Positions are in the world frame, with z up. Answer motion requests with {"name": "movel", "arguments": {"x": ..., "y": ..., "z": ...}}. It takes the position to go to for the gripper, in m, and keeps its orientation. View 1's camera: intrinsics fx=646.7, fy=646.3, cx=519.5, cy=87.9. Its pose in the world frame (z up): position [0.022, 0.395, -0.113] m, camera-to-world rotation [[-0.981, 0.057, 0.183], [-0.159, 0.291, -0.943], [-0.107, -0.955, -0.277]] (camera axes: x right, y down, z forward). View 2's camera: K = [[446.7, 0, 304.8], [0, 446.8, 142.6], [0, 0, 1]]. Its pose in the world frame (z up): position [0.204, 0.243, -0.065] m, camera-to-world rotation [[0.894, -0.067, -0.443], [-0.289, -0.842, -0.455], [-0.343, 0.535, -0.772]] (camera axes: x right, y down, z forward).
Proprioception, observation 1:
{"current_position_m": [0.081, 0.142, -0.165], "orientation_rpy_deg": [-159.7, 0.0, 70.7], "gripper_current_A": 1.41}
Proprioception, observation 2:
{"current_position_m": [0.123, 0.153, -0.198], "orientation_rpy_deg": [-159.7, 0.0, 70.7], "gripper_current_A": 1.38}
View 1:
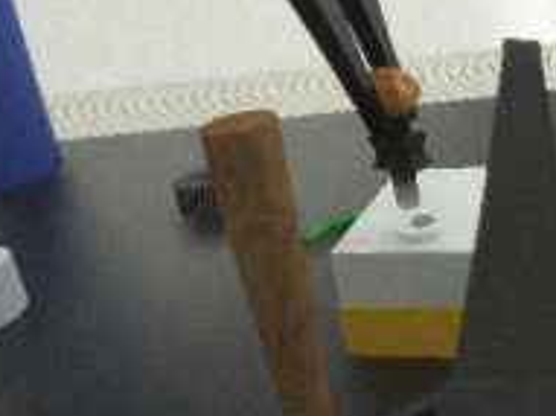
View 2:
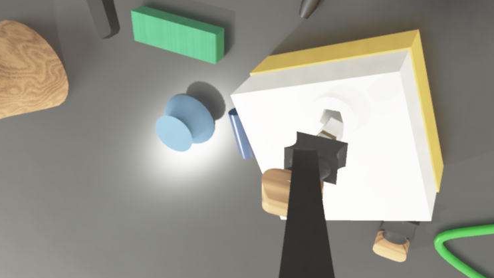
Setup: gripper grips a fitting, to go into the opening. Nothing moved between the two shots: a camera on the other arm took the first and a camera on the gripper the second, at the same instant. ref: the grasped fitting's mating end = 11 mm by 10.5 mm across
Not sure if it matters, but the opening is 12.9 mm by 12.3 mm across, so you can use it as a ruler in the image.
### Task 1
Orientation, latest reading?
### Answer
[-159.7, 0.0, 70.7]
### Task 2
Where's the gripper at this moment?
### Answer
[0.123, 0.153, -0.198]
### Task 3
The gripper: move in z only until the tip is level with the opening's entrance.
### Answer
{"name": "movel", "arguments": {"x": 0.123, "y": 0.153, "z": -0.206}}
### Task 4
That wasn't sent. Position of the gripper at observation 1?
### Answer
[0.081, 0.142, -0.165]
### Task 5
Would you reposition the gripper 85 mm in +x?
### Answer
{"name": "movel", "arguments": {"x": 0.208, "y": 0.153, "z": -0.198}}
